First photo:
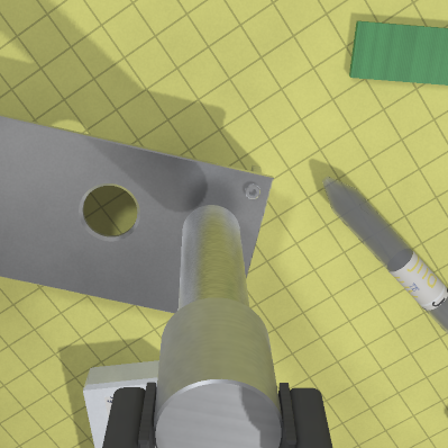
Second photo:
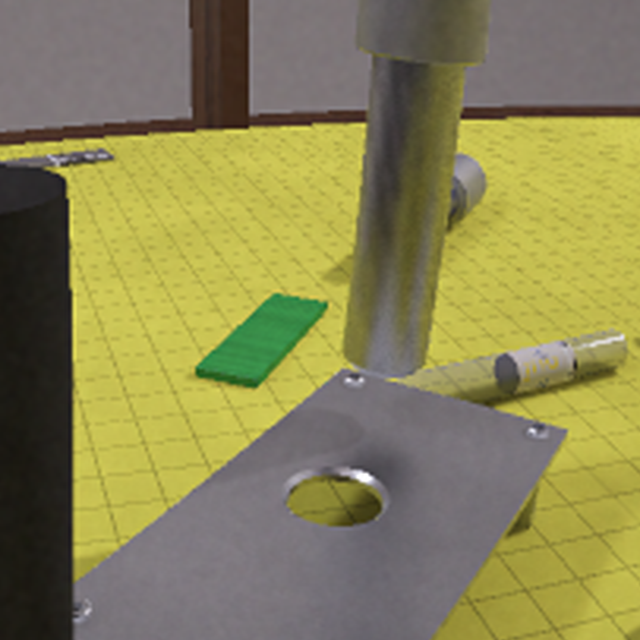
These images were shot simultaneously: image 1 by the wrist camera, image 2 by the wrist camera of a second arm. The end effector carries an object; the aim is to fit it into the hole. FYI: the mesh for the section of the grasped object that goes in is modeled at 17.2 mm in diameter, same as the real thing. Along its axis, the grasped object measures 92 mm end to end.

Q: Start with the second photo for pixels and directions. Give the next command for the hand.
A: Tilt the object's tail end 3.4 deg left, pivoting on its tip. Move the object 6.9 mm left and 31.6 mm towards the camera. Then push it straight in.
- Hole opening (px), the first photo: (109, 212)
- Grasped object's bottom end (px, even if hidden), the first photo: (211, 228)
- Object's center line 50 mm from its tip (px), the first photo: (214, 315)
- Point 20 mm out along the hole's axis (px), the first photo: (99, 235)
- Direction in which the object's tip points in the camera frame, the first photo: [-0.03, -0.38, 0.93]
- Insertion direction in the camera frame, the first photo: [0.00, -0.32, 0.95]
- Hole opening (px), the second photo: (335, 495)
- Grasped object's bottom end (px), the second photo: (382, 364)
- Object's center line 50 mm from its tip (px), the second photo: (413, 117)
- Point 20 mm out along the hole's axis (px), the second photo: (343, 396)
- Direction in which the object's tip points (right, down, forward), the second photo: [-0.02, 0.90, 0.43]
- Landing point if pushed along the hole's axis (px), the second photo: (378, 414)
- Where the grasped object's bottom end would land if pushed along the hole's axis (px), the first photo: (211, 215)
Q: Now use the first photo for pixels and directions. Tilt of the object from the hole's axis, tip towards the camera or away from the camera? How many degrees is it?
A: Towards, 2.8 deg
